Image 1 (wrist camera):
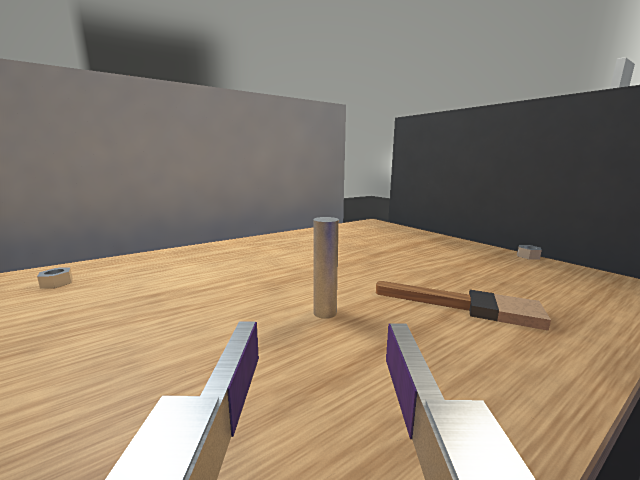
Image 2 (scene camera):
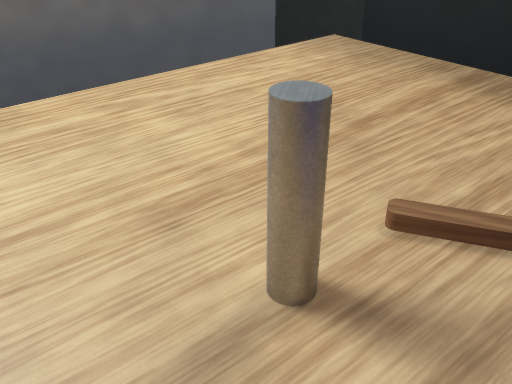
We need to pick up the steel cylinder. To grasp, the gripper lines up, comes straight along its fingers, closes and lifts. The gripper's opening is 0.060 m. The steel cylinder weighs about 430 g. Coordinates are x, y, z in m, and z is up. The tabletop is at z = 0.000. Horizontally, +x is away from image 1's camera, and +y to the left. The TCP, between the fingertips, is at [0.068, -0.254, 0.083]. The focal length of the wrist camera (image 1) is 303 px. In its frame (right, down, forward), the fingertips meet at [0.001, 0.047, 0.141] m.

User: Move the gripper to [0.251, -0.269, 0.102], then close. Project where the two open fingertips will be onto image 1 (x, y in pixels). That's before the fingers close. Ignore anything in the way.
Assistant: [305, 221] and [364, 222]

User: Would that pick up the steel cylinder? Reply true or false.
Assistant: true
